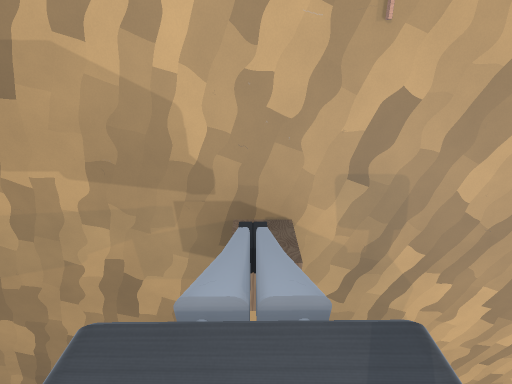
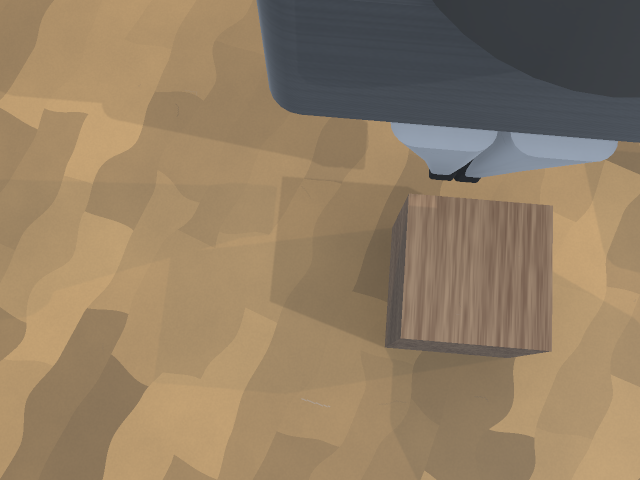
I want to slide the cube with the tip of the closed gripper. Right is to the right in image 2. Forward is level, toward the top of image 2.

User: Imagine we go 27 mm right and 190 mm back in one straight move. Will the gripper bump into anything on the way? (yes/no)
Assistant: yes
